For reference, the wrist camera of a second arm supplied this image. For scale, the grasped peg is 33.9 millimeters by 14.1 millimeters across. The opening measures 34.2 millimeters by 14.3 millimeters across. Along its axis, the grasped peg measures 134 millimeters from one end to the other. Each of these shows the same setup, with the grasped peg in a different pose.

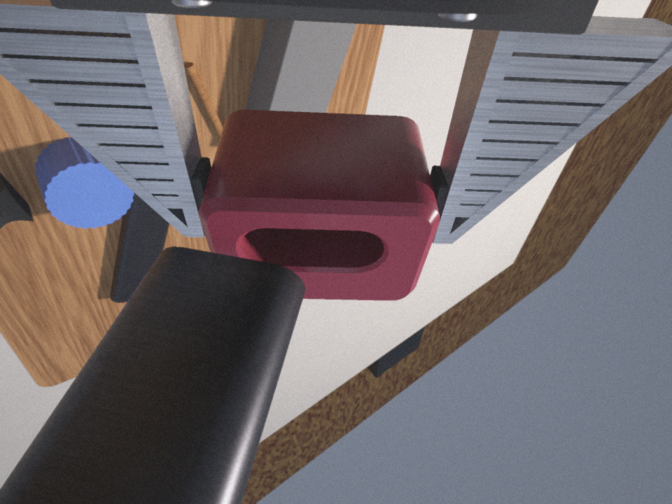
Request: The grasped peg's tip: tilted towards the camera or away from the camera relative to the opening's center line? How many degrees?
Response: away, 3°

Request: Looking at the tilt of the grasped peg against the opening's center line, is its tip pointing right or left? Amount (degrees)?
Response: right, 12°
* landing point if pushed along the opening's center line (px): (236, 251)

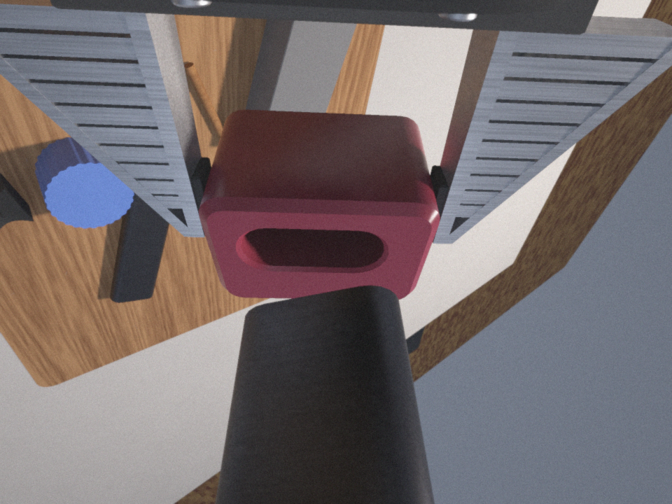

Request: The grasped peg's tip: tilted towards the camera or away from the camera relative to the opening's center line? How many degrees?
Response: away, 6°

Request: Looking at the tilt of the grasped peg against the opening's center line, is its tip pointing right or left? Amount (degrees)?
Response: left, 1°
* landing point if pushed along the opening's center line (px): (322, 256)

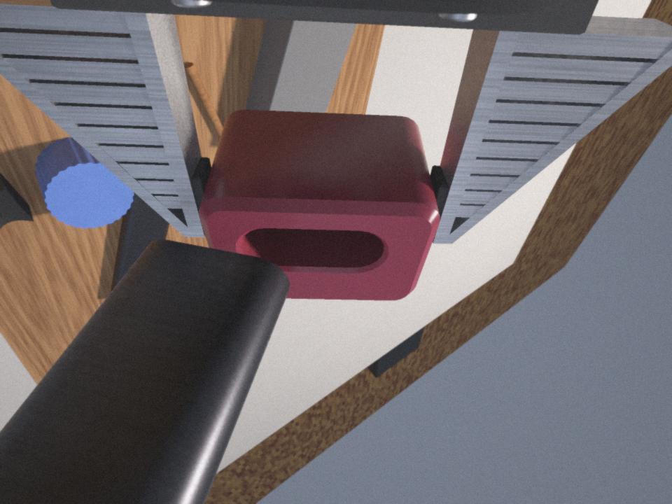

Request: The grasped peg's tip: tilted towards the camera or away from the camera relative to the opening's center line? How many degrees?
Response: away, 3°

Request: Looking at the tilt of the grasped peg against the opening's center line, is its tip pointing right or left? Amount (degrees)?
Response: right, 14°
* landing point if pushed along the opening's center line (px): (222, 248)

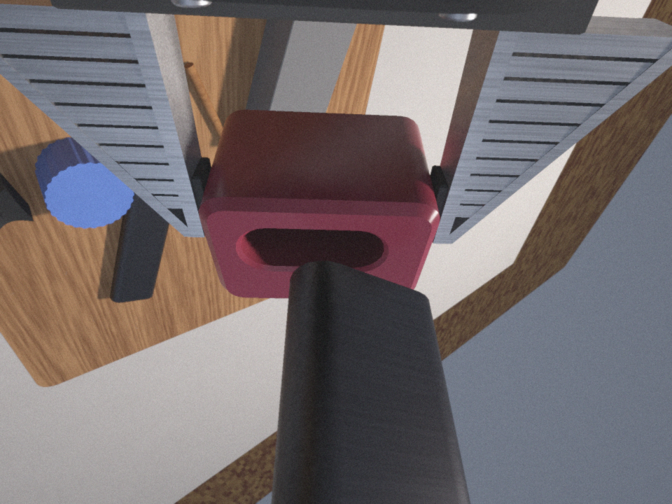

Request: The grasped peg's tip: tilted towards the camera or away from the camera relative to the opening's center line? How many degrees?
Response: away, 3°

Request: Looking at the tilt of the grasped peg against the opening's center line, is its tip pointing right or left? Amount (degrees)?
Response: 0°
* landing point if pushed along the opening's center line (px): (360, 255)

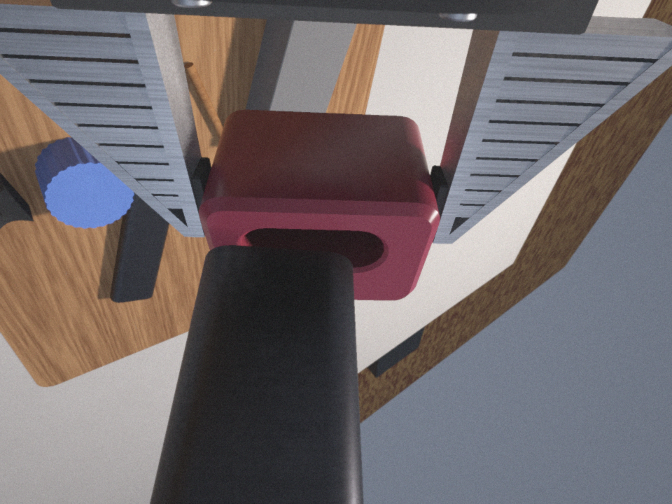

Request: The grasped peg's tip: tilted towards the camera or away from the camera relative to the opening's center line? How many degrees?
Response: towards, 2°

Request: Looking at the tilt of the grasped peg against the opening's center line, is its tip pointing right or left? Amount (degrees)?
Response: left, 1°
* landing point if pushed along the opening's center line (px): (281, 253)

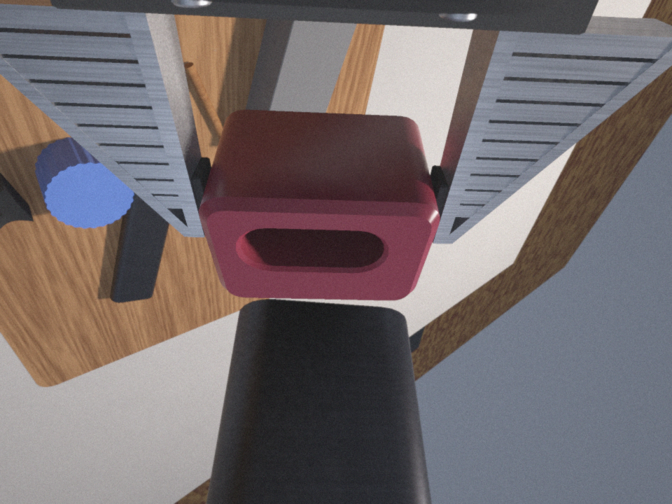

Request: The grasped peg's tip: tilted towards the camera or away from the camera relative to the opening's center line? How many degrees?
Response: away, 1°

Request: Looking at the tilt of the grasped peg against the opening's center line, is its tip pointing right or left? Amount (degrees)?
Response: 0°
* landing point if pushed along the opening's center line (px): (325, 246)

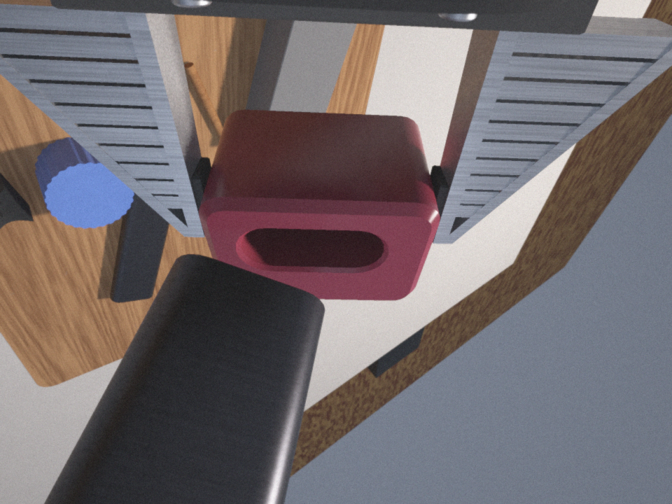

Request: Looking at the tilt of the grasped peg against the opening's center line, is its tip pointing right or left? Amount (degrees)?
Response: right, 10°
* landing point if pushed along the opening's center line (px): (257, 250)
